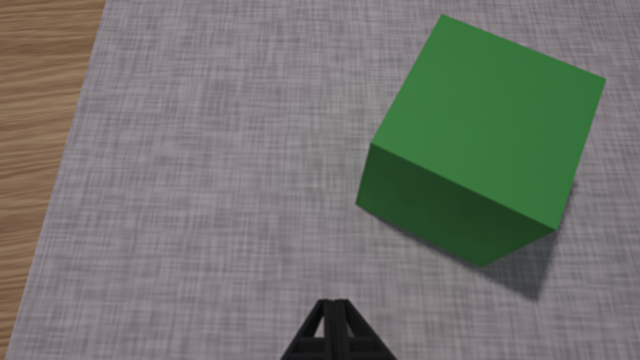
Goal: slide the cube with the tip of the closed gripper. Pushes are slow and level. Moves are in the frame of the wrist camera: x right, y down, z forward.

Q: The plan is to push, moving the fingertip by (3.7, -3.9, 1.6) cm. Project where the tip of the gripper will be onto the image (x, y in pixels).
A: (429, 190)

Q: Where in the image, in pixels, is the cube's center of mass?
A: (463, 150)

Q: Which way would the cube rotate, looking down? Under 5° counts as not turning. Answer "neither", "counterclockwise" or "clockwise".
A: neither
